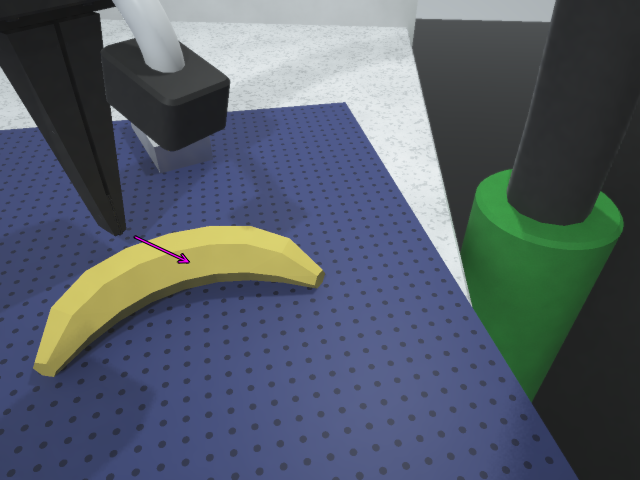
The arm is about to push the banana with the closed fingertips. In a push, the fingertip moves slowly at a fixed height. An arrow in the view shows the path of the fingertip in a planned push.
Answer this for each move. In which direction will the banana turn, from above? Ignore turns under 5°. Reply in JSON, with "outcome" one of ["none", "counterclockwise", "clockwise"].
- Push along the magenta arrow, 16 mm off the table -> {"outcome": "clockwise"}
